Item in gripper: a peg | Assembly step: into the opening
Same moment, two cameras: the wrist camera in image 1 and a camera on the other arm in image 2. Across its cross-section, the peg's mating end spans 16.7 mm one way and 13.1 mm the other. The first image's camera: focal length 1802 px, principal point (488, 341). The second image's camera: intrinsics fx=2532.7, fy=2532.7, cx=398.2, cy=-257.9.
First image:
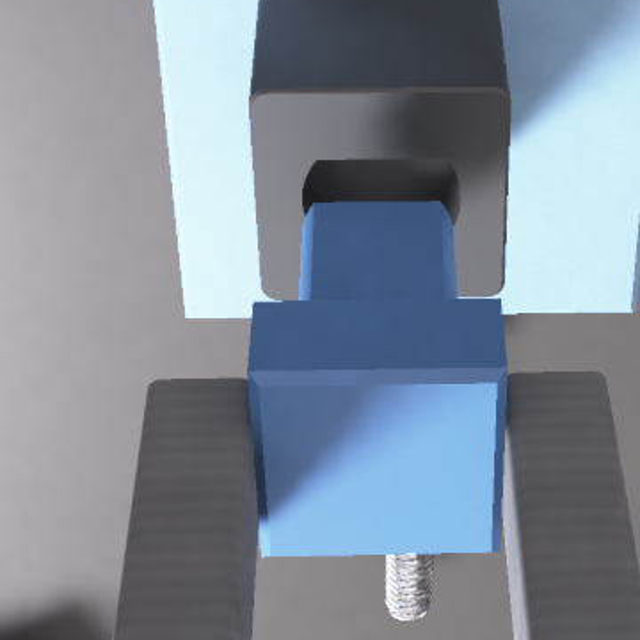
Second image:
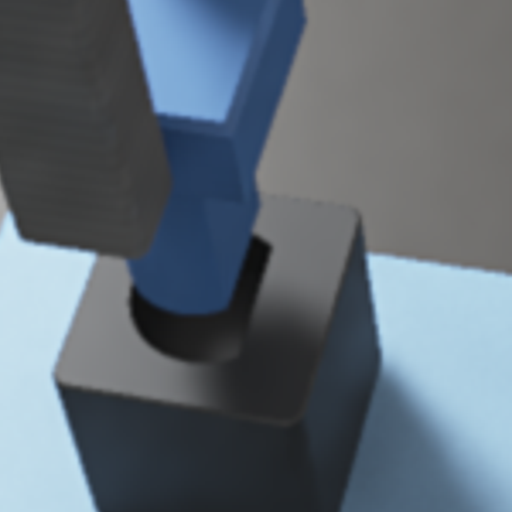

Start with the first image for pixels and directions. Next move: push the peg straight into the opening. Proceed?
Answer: Yes. It's lined up and straight, so push it straight in.

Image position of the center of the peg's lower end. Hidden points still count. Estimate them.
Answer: (378, 234)

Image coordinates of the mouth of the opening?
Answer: (381, 199)

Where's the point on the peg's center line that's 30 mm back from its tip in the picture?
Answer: (379, 410)

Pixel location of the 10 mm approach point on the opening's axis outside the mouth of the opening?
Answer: (382, 251)

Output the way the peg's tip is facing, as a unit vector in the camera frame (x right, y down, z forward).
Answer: [-0.05, -0.62, 0.78]

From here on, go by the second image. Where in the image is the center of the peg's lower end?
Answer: (203, 253)

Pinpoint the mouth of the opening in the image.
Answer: (209, 293)

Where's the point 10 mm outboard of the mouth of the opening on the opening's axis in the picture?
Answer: (197, 240)

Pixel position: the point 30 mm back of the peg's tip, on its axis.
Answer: (163, 79)

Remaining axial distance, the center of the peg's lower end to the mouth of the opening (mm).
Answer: 7 mm

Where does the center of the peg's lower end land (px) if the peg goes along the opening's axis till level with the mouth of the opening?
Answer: (211, 289)

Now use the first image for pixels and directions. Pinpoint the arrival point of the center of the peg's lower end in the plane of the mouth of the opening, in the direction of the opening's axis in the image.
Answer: (377, 198)
